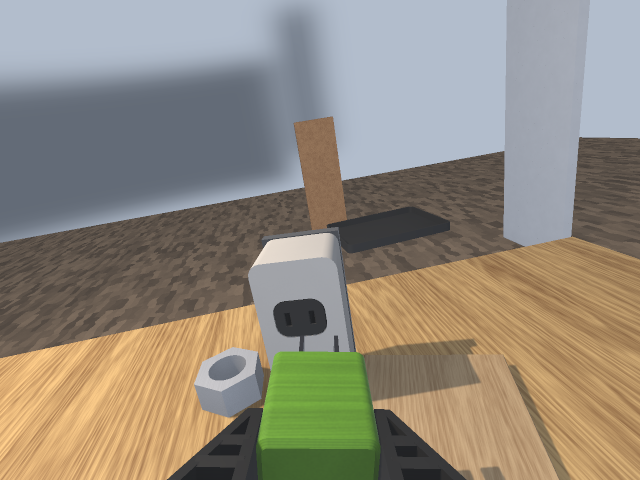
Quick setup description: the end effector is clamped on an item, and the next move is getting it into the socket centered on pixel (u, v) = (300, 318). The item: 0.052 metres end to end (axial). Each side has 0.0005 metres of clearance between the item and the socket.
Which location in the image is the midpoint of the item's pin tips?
(319,341)
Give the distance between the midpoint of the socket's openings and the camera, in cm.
18.4 cm
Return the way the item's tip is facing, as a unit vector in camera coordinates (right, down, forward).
[0.00, -0.32, 0.95]
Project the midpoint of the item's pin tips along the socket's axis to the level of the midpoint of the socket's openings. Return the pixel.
(325,289)
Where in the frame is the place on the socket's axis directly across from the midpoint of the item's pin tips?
(286,376)
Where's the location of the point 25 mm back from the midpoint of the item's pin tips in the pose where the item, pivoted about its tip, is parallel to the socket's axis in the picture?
(313,390)
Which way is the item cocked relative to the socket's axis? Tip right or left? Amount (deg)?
4 deg left
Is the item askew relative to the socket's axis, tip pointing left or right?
left
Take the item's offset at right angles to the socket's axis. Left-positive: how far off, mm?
-10.0 mm
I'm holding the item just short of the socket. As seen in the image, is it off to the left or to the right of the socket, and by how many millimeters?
To the right, 10.0 mm
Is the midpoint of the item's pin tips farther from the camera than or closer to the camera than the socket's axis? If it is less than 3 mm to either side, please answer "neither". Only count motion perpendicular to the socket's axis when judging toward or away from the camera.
closer
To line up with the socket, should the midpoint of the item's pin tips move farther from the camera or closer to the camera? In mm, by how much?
19.0 mm farther
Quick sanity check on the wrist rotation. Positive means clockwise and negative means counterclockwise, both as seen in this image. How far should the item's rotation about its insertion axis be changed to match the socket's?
-9°
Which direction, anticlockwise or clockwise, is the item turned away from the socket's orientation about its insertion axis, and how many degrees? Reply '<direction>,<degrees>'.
clockwise,9
